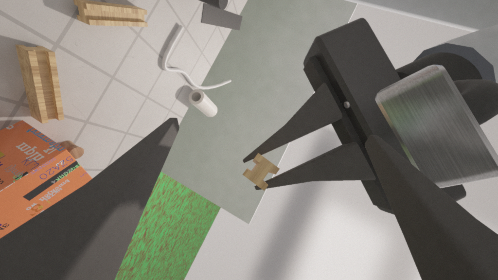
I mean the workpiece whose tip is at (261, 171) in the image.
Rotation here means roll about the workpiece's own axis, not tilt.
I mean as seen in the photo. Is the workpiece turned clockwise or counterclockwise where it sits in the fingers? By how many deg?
Counterclockwise, 29°
